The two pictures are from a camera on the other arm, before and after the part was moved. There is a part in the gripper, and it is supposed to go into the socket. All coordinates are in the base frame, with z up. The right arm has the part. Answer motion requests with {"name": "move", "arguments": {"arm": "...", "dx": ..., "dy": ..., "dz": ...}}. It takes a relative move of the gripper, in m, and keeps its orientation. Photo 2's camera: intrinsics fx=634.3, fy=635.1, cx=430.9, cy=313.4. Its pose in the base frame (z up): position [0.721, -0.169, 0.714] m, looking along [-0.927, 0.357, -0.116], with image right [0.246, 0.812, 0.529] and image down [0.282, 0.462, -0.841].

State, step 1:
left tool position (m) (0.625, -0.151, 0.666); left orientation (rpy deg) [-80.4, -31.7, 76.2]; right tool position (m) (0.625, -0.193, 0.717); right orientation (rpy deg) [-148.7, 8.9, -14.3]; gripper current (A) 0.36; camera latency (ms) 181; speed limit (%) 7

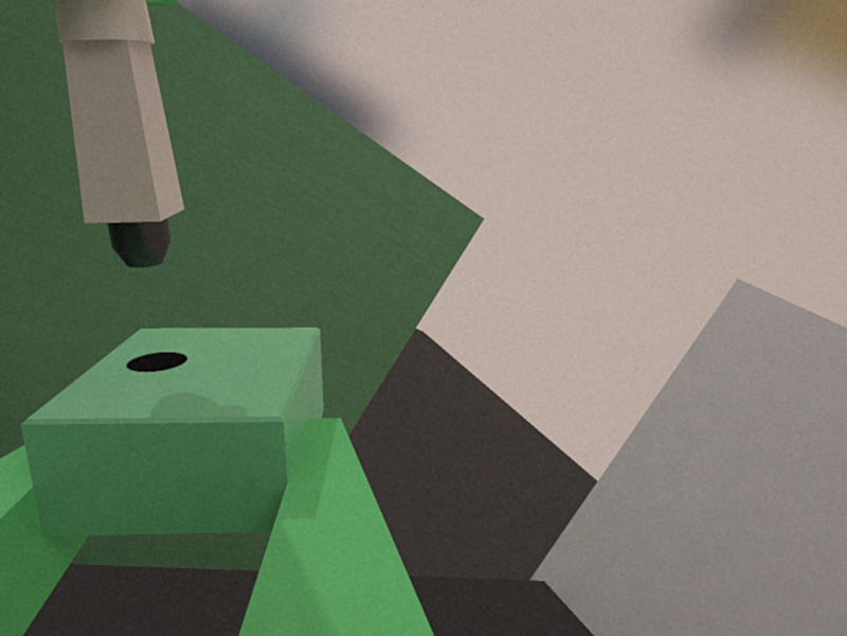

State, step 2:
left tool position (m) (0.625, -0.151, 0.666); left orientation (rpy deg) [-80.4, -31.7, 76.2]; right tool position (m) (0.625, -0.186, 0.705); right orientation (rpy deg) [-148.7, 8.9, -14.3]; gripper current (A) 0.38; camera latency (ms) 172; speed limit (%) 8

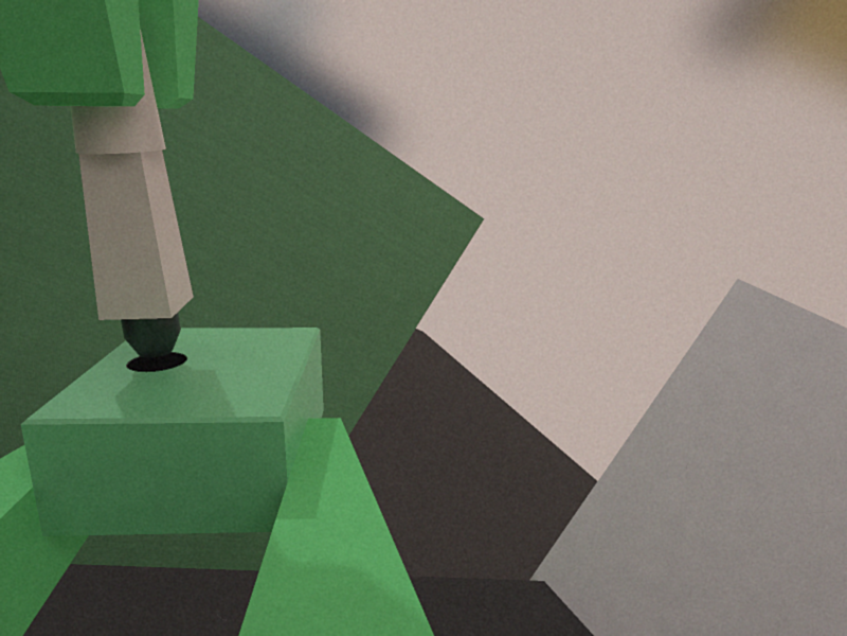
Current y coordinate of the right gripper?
-0.186
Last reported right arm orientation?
[-148.7, 8.9, -14.3]
